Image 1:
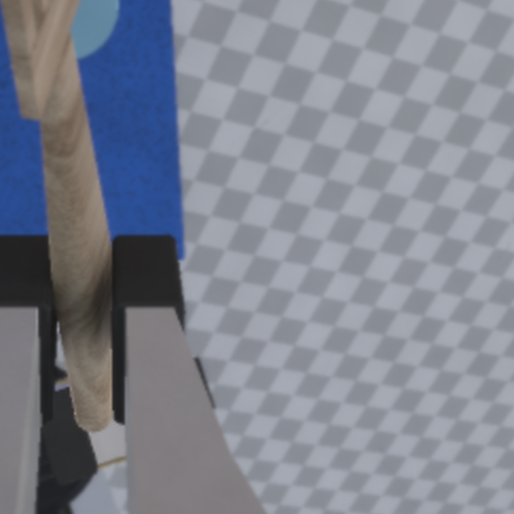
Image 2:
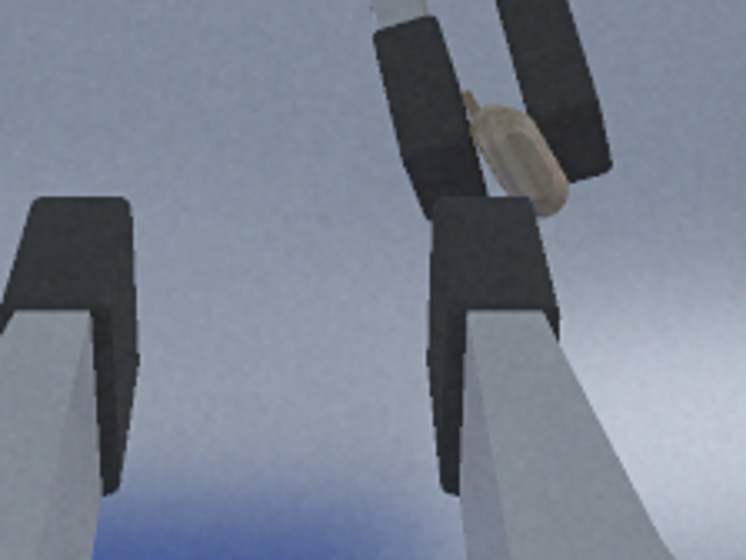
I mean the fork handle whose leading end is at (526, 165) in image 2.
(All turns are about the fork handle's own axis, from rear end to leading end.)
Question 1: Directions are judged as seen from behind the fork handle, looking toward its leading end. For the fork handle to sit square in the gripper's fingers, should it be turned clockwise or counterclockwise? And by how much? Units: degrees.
14 deg counterclockwise
